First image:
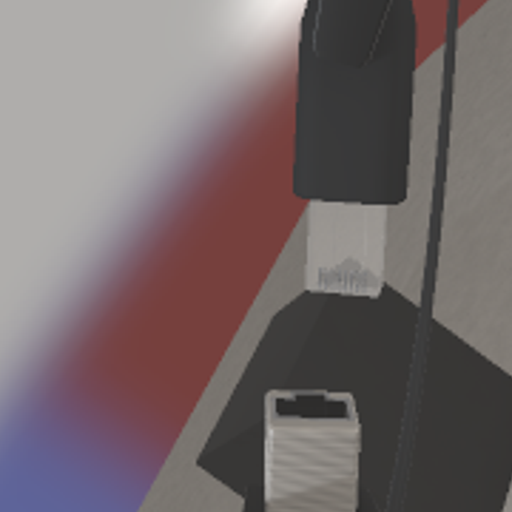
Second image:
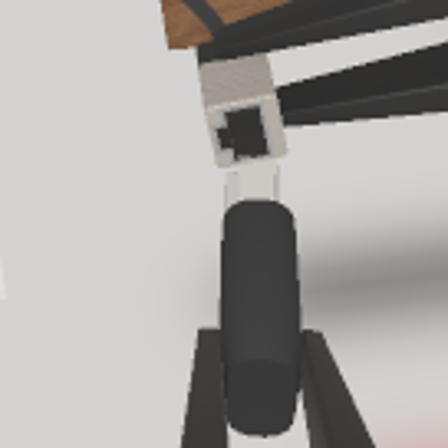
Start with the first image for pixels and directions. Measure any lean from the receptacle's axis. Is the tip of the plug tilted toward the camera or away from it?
toward
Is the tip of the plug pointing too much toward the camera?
Yes
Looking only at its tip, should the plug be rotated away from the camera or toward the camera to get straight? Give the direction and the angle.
Away from the camera, 5.9°
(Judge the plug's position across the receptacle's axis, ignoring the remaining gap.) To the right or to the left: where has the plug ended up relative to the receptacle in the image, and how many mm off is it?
To the right, 4 mm
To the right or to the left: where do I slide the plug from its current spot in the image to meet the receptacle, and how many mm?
To the left, 4 mm
